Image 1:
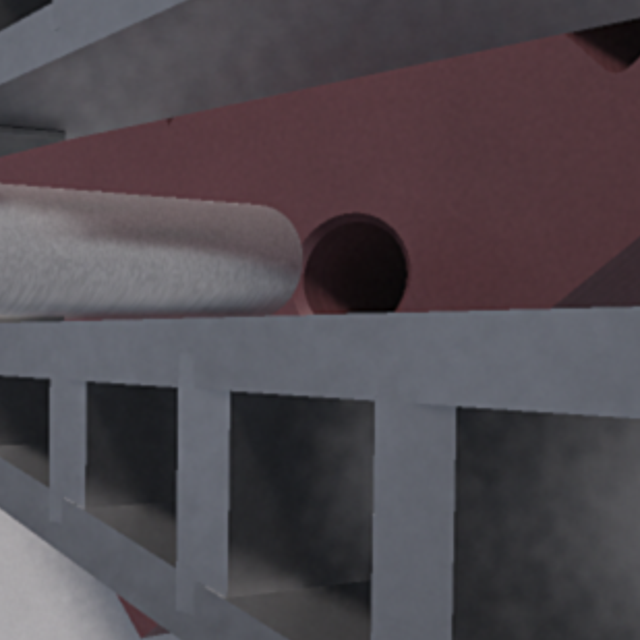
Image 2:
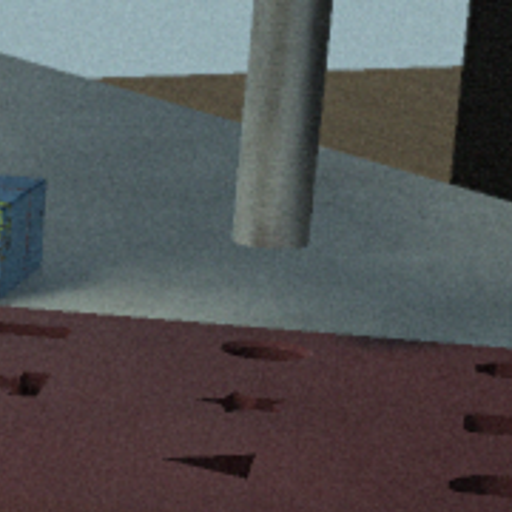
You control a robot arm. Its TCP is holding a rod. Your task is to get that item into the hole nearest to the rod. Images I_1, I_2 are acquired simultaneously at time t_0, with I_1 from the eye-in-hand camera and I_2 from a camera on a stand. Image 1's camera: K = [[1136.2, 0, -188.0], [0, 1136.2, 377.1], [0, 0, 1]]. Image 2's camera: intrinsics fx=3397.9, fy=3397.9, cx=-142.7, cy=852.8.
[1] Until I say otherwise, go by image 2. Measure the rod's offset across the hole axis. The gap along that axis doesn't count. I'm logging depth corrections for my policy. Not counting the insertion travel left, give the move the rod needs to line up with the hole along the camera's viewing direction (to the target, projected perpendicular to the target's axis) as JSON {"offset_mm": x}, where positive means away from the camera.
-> {"offset_mm": 1}
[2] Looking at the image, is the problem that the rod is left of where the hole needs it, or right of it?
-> It's left of it.
